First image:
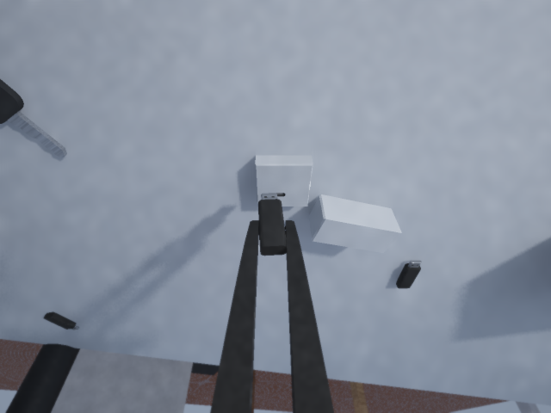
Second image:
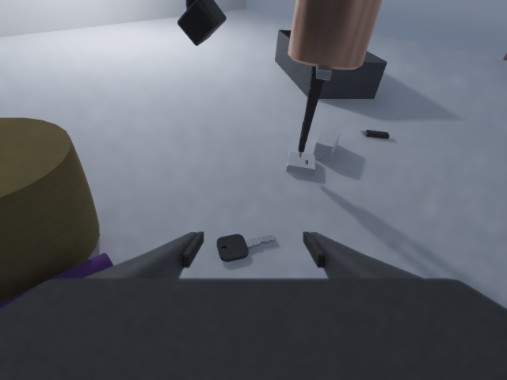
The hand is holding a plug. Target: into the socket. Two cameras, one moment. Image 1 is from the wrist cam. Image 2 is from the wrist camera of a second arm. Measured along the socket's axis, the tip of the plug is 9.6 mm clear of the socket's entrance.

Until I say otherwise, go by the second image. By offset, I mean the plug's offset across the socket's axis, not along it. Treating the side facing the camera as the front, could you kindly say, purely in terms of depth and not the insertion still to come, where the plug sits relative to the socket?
In front of it
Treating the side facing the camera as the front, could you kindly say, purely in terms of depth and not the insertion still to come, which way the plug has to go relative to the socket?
Toward the back
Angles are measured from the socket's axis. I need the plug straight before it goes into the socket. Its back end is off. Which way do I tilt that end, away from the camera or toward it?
Toward the camera.
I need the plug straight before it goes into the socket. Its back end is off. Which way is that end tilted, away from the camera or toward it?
Away from the camera.
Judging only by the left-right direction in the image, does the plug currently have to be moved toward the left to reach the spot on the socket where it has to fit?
No
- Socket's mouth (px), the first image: [277, 194]
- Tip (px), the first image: [269, 194]
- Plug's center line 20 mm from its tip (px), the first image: [271, 222]
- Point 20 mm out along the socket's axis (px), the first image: [278, 221]
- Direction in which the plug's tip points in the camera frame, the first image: [-0.06, -0.69, 0.73]
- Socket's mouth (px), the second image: [306, 162]
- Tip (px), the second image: [300, 155]
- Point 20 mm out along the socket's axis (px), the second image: [310, 146]
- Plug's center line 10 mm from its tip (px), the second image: [301, 147]
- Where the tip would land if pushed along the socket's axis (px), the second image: [298, 163]
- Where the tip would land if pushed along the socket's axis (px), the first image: [269, 182]
